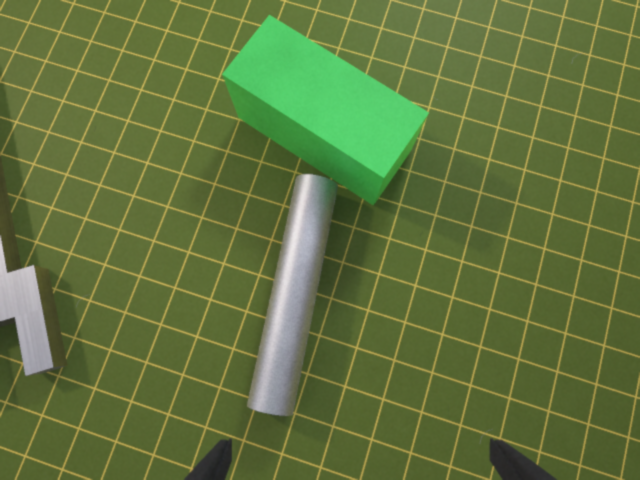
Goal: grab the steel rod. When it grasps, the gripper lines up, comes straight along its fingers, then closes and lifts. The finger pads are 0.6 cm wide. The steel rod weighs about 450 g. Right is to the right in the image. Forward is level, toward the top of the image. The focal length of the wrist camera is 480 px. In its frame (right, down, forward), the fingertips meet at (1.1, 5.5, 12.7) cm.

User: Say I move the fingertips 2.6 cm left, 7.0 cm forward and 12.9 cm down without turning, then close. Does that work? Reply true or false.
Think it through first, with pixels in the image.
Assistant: Open fingertips: (233, 263) and (355, 262)
Their height above the table: 0.9 cm
Way in: clear.
The fingers overlap it by 1.6 cm from their tips.
Width at the pads: 2.4 cm
Once gripped, the pads press on it about 10° from head-on.
Weight: about 450 g
Center of mass: (294, 290)
The pads can hold that.
Answer: true

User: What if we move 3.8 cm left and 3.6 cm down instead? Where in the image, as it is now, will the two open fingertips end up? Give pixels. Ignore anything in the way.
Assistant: (140, 425) and (341, 425)

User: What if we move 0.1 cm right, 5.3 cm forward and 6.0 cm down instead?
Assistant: (266, 278) and (432, 278)

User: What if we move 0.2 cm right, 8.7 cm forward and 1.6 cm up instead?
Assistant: (242, 114) and (496, 114)
